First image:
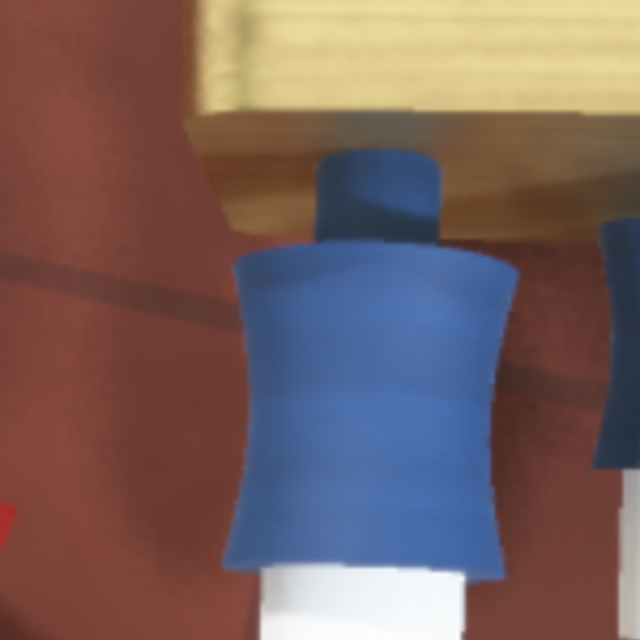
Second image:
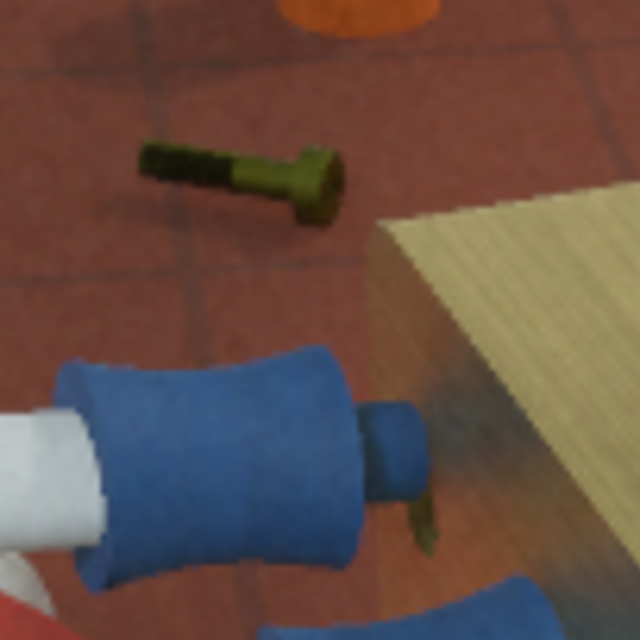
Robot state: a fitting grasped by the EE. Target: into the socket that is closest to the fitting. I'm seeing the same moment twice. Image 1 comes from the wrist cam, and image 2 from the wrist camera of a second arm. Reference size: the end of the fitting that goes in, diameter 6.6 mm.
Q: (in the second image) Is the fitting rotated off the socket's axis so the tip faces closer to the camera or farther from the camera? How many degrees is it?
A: farther, 2.3°
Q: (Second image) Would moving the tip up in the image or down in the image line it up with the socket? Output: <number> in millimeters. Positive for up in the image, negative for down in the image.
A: -4
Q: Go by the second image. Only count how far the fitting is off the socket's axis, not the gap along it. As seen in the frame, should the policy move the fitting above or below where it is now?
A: Below
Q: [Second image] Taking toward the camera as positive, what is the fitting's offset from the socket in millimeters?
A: 3 mm
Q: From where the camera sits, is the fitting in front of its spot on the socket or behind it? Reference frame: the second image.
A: in front
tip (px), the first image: (379, 164)
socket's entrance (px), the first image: (372, 168)
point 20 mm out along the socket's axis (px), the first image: (365, 534)
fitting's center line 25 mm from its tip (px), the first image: (360, 638)
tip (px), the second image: (412, 450)
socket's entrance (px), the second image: (419, 506)
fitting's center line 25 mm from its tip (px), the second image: (25, 482)
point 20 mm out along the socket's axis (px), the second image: (119, 564)
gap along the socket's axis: 0 mm
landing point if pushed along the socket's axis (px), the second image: (419, 449)
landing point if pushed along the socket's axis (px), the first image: (379, 155)
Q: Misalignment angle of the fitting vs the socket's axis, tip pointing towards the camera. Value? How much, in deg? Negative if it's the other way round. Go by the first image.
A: -6.0
